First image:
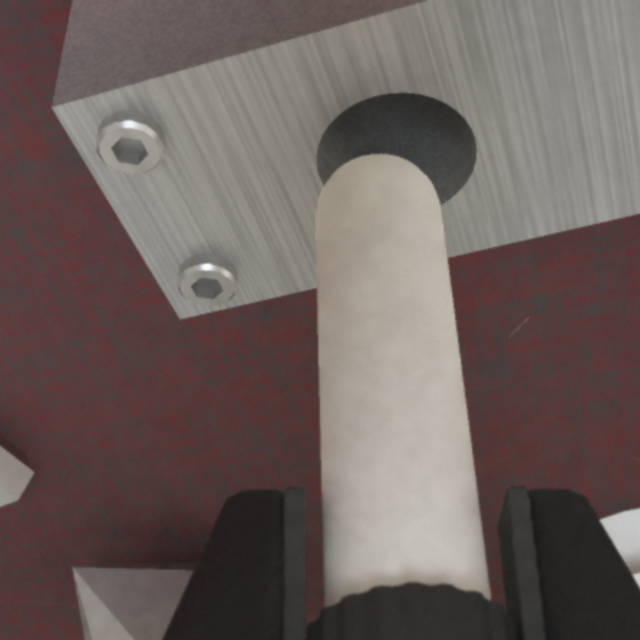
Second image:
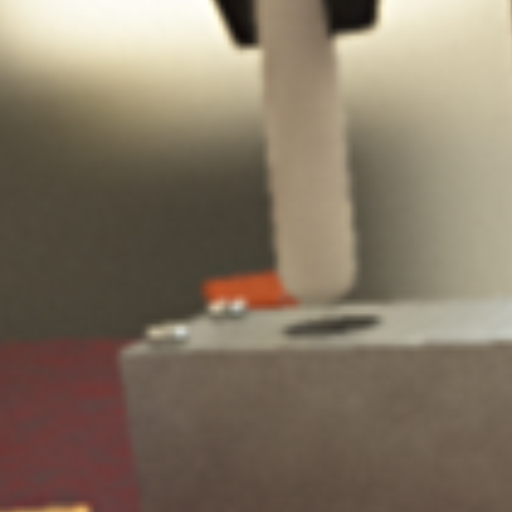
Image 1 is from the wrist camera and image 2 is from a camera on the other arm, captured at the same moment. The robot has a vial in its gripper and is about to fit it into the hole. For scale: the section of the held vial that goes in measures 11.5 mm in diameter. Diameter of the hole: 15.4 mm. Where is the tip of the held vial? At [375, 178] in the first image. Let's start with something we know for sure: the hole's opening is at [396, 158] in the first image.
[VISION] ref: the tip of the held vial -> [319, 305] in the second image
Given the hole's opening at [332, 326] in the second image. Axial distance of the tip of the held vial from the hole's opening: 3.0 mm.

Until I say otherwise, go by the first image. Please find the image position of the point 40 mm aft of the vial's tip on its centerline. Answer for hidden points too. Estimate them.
[401, 526]
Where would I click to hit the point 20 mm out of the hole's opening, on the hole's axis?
[408, 312]
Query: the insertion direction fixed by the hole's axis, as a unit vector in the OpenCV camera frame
[0.00, -0.79, 0.61]
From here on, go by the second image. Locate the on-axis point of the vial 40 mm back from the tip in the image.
[297, 35]
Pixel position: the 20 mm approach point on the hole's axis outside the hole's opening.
[316, 191]
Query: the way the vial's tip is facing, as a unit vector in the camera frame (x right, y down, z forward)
[0.09, 0.99, 0.06]
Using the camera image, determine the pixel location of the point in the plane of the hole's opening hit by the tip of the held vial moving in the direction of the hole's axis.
[322, 325]
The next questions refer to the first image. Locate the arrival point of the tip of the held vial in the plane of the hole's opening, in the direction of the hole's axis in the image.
[374, 157]
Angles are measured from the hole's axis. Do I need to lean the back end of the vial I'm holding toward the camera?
No.
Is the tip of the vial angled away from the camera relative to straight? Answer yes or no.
yes
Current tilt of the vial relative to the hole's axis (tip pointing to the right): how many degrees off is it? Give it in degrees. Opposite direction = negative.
-1
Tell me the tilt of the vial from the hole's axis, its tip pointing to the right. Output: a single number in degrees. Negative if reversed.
-1
